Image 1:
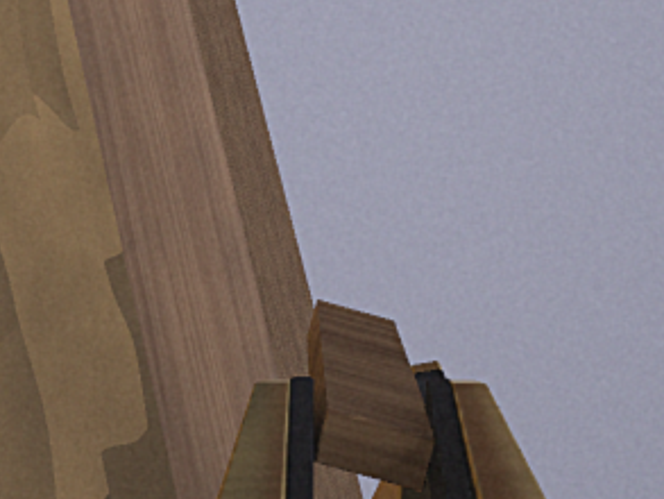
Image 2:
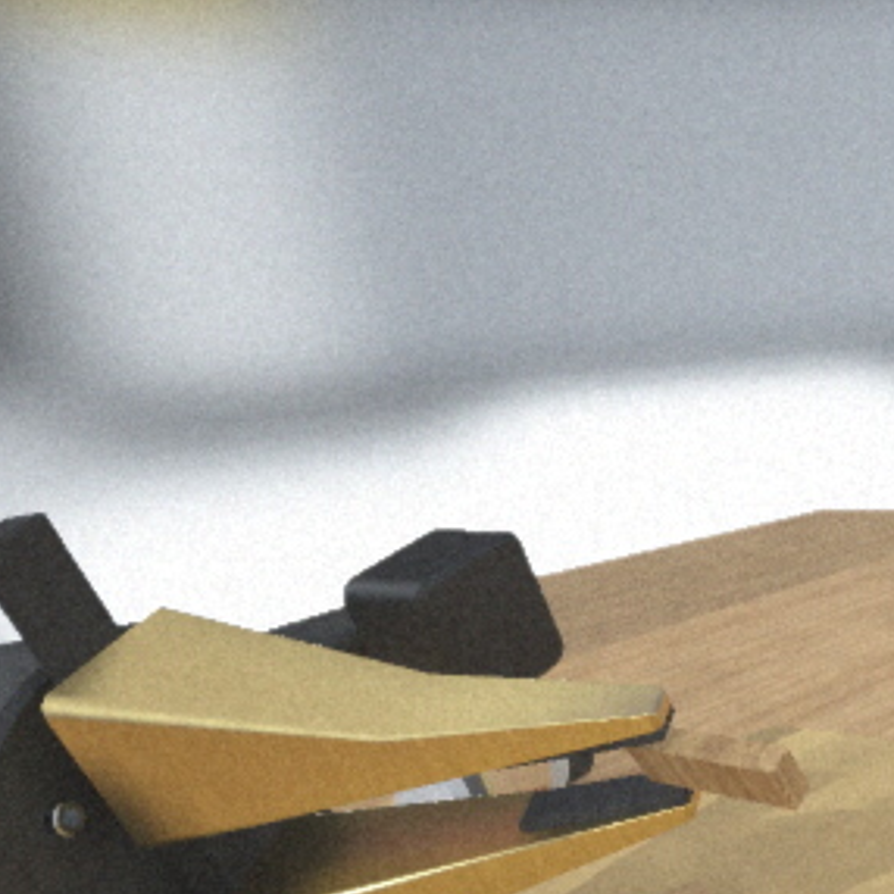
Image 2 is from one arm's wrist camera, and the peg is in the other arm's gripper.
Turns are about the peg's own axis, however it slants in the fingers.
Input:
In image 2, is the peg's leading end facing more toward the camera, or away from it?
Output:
Toward

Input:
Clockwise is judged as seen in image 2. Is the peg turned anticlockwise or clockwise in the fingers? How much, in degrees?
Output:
Anticlockwise, 16°
